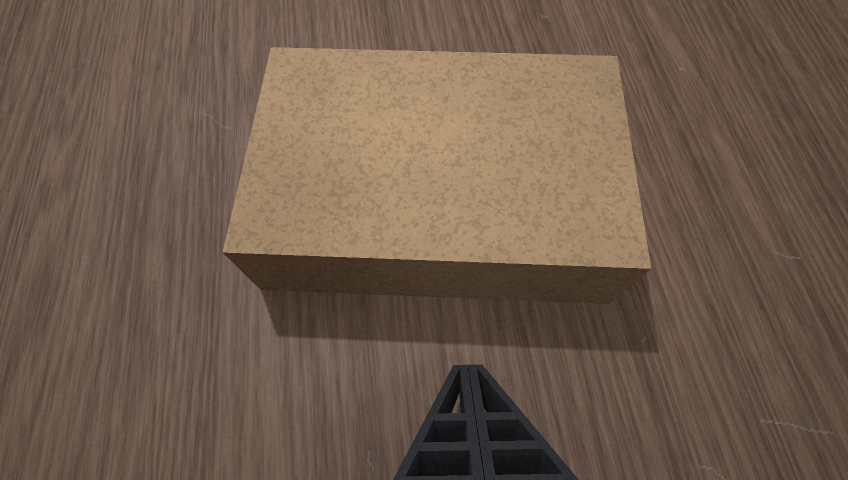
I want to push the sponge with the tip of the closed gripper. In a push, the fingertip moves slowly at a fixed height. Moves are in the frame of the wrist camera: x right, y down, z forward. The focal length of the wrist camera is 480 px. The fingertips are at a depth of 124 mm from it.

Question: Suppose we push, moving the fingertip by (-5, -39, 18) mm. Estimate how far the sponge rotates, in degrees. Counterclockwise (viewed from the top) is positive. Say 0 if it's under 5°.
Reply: 0
